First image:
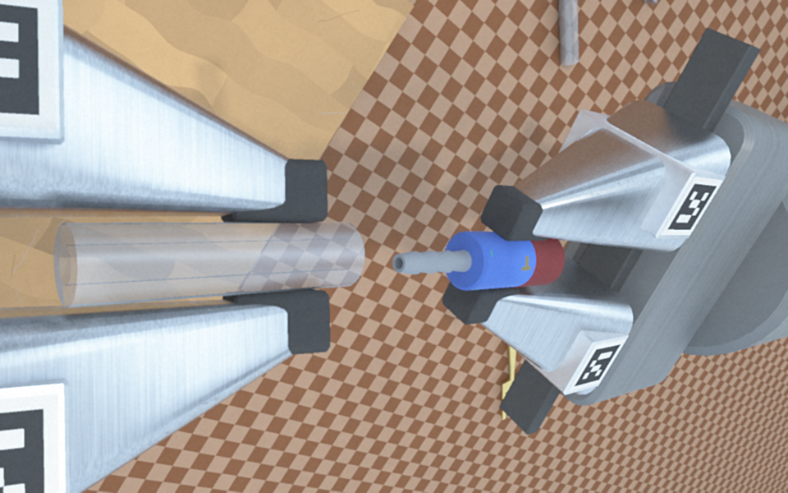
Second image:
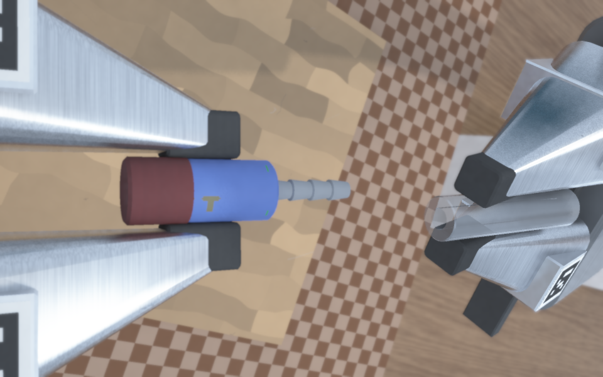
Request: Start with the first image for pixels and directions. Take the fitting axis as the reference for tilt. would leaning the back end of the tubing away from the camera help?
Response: no

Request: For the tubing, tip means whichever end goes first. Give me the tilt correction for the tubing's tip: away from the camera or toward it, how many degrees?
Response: Away from the camera, 4°

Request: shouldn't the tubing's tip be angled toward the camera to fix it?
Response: no

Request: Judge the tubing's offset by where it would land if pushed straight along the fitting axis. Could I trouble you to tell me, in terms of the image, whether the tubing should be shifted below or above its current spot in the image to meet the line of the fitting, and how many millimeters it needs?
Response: Below, 1.9 mm

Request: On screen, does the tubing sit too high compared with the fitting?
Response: Yes

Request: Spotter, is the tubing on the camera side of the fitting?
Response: Yes

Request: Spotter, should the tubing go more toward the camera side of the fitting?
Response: No

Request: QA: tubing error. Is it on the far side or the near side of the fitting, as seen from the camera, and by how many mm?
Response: Near side, 9.1 mm
